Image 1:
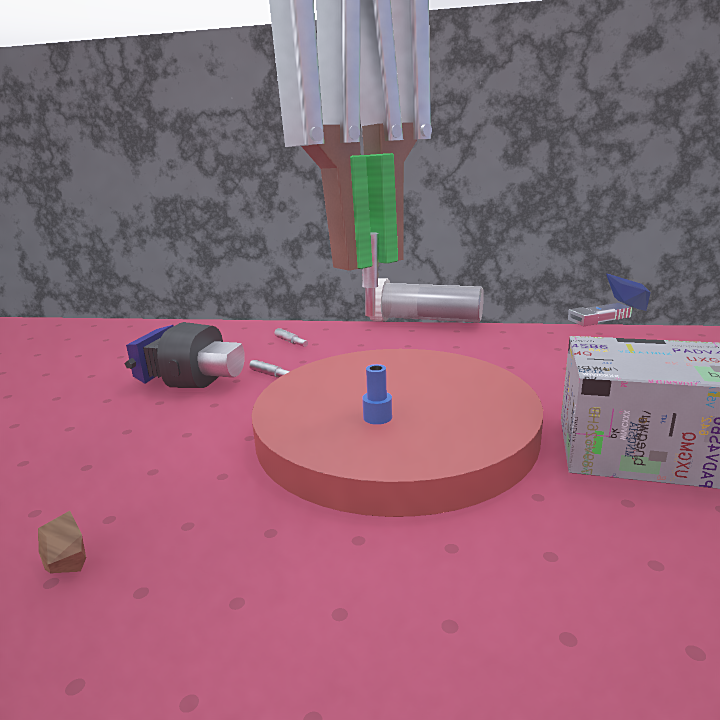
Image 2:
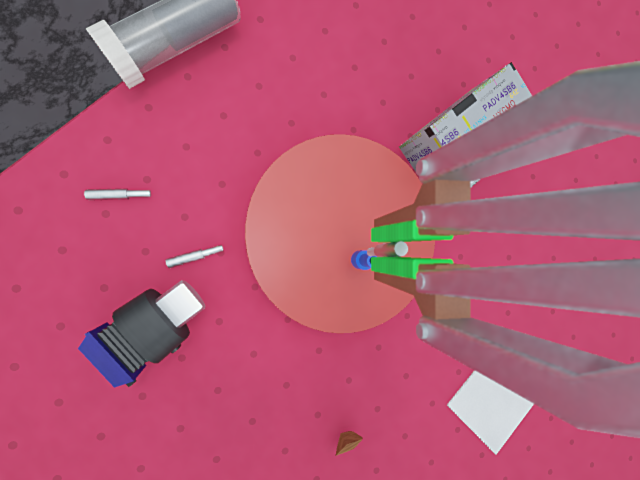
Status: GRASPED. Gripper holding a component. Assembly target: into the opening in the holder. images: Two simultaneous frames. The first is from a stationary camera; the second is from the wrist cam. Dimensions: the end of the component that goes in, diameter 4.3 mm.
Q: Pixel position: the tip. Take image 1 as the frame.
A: [370, 315]
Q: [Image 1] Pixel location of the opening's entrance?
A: [376, 368]
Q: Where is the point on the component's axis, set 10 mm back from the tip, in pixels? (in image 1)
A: [370, 291]
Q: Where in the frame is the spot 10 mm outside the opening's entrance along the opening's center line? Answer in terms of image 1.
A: [375, 344]
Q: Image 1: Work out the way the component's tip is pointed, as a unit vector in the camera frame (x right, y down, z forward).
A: [0.00, 0.94, 0.35]
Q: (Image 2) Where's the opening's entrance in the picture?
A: [373, 260]
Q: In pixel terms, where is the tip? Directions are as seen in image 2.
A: [370, 252]
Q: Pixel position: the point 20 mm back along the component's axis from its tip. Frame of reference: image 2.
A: [387, 250]
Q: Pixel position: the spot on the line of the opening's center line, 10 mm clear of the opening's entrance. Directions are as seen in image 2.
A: [380, 261]
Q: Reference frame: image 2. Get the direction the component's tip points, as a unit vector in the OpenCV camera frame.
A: [-0.23, 0.05, 0.97]
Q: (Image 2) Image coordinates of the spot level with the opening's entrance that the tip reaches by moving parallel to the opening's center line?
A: [357, 251]
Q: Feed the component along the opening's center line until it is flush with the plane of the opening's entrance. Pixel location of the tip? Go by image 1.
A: [371, 358]
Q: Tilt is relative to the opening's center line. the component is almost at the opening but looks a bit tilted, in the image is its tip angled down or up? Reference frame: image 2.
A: its tip is angled down.
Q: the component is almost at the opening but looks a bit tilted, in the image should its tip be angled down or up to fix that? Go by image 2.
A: its tip should be angled up.
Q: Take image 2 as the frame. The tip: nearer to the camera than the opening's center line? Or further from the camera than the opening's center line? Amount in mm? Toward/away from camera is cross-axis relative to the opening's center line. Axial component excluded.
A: 10 mm nearer
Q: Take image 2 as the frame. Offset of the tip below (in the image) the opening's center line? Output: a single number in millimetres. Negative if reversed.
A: -5
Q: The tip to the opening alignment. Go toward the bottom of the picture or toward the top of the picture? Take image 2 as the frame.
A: Down
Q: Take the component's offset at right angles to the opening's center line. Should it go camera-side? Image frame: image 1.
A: Yes.
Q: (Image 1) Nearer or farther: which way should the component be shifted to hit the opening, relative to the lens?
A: Nearer
